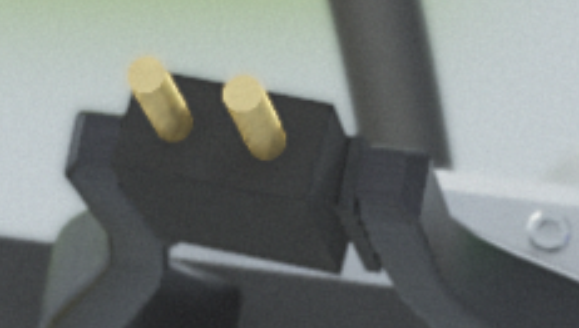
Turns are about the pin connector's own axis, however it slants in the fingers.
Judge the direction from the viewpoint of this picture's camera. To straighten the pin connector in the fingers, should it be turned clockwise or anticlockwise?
Anticlockwise
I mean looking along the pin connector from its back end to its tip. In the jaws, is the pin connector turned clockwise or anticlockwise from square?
Anticlockwise
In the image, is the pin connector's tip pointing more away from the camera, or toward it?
Toward
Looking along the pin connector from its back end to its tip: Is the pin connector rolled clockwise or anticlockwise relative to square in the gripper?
Anticlockwise
